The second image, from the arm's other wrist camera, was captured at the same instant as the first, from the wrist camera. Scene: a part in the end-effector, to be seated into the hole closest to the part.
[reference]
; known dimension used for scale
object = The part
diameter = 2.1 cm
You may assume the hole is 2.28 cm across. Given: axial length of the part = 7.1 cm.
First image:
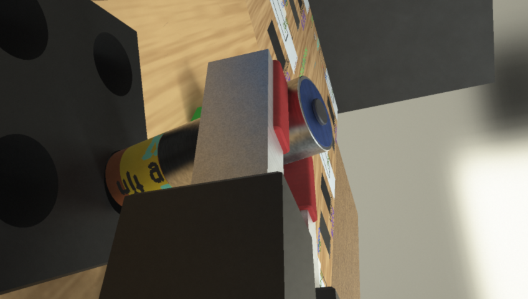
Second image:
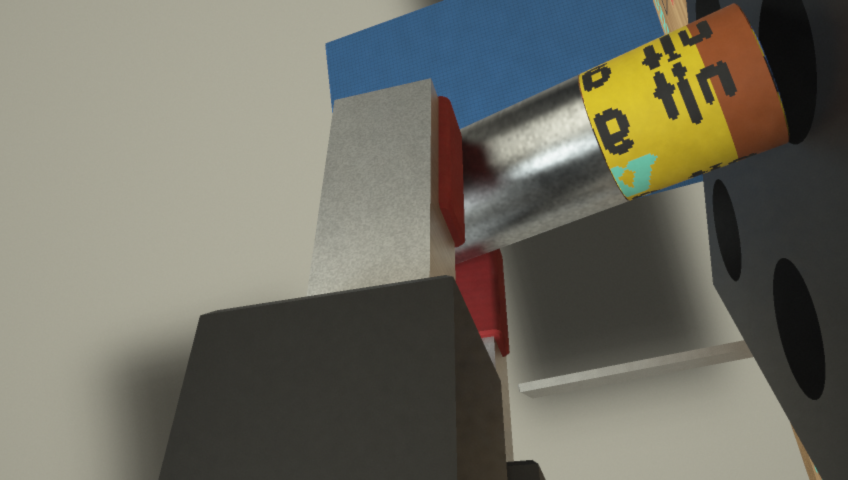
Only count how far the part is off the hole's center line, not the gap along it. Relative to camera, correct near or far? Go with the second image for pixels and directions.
Near
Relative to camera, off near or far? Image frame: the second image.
Far
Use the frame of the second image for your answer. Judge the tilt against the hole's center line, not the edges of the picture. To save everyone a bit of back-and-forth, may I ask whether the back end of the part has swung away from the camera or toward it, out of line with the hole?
Away
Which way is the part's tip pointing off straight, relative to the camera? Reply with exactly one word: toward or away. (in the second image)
toward
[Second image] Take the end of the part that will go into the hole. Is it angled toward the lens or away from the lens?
Toward the lens
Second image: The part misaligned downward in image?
Yes
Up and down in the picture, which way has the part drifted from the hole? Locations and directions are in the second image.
Down
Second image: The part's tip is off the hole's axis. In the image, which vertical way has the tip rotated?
Up
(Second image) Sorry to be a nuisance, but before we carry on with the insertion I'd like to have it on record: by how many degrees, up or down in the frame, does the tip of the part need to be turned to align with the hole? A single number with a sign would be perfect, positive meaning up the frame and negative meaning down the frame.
-12°
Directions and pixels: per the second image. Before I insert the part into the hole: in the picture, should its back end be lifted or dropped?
Lifted
